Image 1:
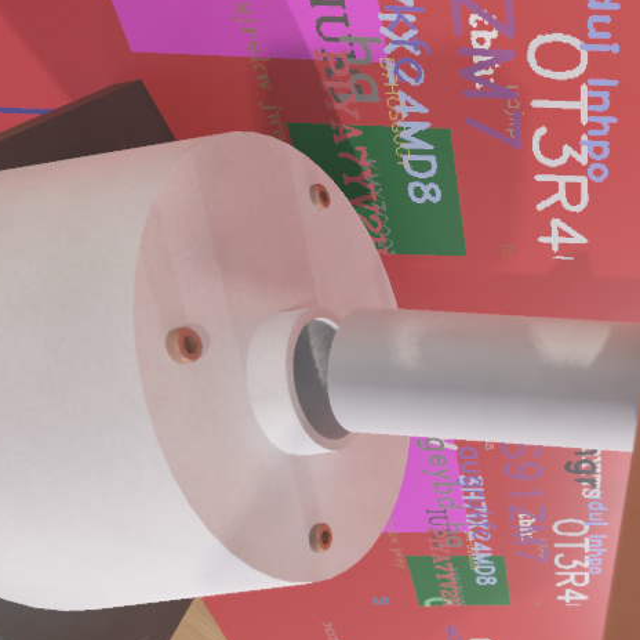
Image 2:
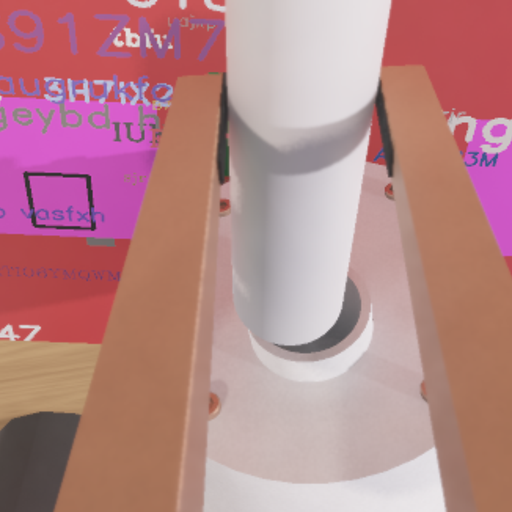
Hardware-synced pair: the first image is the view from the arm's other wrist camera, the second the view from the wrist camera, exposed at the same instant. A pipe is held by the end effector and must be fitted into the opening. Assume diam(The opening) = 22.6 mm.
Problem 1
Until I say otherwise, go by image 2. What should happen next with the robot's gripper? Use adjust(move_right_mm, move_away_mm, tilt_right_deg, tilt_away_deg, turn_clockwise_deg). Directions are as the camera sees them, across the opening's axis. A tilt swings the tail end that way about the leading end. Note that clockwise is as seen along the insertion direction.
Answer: adjust(3.5, 2.6, -8, 8, 0)
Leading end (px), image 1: (361, 369)
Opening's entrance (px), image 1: (330, 378)
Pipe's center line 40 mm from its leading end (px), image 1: (585, 383)
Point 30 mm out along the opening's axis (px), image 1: (488, 356)
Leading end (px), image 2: (287, 293)
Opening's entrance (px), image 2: (307, 305)
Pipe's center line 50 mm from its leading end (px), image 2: (299, 121)
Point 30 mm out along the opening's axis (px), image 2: (289, 204)
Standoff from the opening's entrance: 8.3 mm
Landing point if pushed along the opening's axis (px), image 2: (292, 318)
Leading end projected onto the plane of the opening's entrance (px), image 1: (316, 375)
